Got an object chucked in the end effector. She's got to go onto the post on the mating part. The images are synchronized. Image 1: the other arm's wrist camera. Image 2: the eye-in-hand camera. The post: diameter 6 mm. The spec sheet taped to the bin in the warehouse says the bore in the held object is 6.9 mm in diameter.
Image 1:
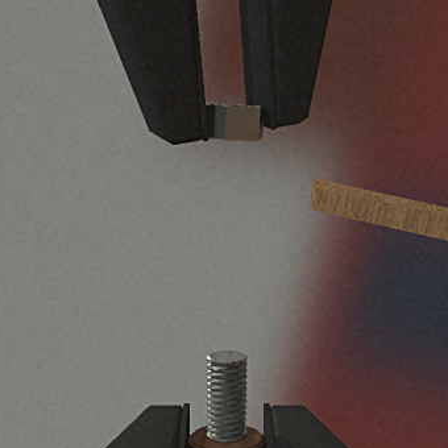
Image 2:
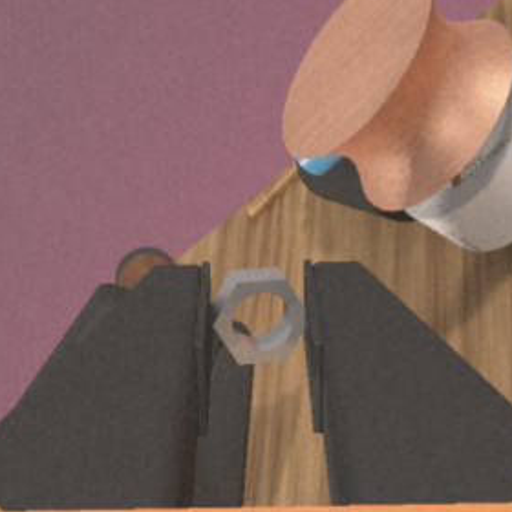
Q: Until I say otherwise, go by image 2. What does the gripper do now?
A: Shift the object 13.3 mm left and 17.9 mm away from the camera. Then guide it straight on.
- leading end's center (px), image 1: (230, 139)
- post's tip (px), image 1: (227, 355)
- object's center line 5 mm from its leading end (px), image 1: (231, 106)
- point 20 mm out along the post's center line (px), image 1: (227, 216)
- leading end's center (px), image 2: (254, 307)
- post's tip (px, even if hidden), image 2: (170, 390)
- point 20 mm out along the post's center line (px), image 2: (182, 448)
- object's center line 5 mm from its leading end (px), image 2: (262, 321)
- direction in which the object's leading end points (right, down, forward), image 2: [-0.17, -0.25, 0.95]
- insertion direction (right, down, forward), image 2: [-0.13, -0.24, 0.96]
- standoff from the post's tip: 29.0 mm
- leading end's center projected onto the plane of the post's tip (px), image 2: (224, 246)
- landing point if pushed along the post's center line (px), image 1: (229, 317)
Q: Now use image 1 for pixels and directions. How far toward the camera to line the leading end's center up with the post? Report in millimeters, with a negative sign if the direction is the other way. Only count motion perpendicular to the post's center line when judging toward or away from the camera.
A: 22.4
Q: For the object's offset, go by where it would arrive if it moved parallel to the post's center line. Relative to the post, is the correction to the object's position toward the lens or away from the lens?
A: Toward the lens
